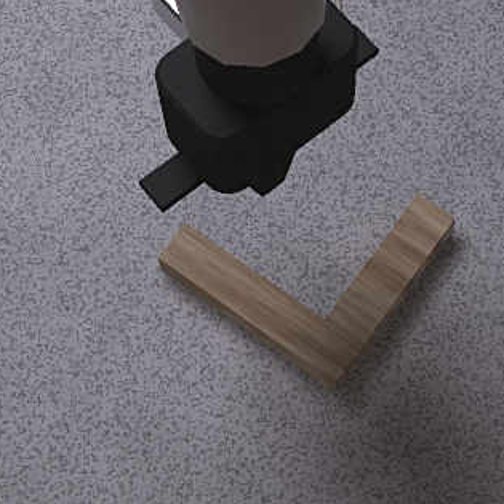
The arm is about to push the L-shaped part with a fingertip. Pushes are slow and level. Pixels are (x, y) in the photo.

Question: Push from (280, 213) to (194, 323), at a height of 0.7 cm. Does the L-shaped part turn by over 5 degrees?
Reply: Yes.

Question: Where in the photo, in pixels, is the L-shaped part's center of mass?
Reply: (315, 292)

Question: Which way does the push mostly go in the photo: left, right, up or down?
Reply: down
